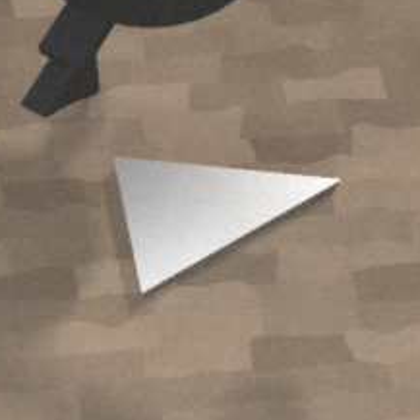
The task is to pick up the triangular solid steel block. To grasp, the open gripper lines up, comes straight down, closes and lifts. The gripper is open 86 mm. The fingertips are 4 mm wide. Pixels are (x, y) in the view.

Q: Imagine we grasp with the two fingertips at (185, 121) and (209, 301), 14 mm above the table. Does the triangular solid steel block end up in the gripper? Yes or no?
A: Yes
